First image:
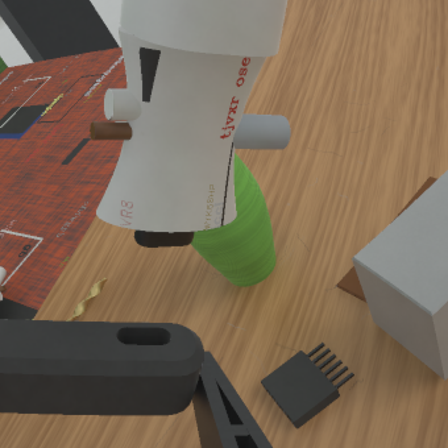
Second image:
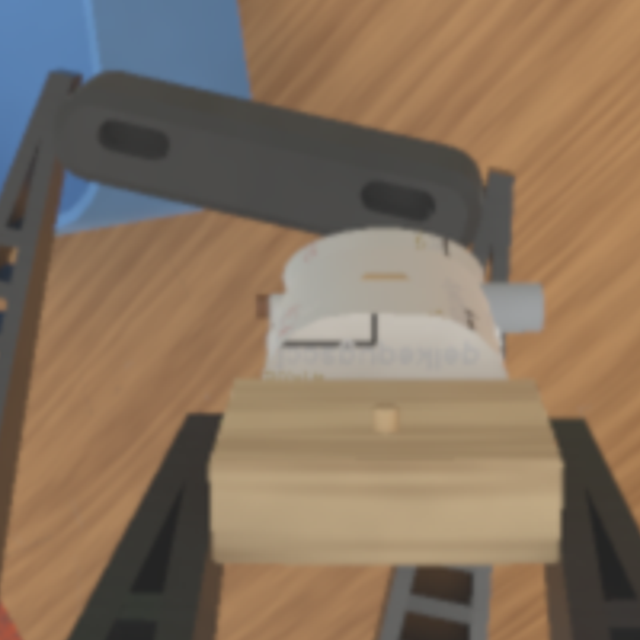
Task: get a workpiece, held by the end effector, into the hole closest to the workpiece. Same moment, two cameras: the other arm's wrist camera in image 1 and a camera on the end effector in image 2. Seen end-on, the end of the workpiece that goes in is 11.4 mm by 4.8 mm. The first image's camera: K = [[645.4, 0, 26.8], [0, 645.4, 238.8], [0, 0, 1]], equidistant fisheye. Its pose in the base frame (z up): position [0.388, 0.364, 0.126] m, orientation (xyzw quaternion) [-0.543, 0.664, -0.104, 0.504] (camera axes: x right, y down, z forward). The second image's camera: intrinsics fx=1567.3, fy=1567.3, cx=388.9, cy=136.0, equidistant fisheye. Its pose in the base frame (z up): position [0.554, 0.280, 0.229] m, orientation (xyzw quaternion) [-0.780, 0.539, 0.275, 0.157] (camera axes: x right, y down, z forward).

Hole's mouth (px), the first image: (144, 336)
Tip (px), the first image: (163, 240)
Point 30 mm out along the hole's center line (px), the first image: (163, 222)
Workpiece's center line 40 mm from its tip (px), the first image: (200, 24)
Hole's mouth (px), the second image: (398, 201)
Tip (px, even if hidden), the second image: (383, 268)
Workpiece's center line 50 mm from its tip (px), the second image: (384, 373)
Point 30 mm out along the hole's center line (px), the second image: (383, 264)
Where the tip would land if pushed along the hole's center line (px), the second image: (396, 210)
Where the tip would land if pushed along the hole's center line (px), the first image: (145, 341)
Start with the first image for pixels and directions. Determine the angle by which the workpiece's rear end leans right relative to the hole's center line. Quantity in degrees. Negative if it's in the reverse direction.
1.3
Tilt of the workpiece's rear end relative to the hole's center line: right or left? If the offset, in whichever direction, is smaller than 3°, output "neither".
neither
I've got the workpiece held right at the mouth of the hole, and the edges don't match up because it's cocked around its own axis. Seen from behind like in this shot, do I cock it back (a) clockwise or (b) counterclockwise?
a
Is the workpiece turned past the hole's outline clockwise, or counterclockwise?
counterclockwise
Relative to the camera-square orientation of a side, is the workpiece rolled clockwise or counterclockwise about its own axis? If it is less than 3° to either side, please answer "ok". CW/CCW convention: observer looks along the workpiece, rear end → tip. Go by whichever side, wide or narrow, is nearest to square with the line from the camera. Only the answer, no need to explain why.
Counterclockwise
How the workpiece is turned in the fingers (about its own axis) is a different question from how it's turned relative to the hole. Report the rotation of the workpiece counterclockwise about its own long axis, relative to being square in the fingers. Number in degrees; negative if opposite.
0.6
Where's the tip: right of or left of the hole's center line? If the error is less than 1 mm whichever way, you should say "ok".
ok
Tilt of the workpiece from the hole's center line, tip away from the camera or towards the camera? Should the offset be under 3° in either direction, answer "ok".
Towards
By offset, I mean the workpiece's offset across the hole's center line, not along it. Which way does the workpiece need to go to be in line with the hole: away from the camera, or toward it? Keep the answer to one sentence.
It needs to go away from the camera.
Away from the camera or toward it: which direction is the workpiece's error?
Toward the camera.
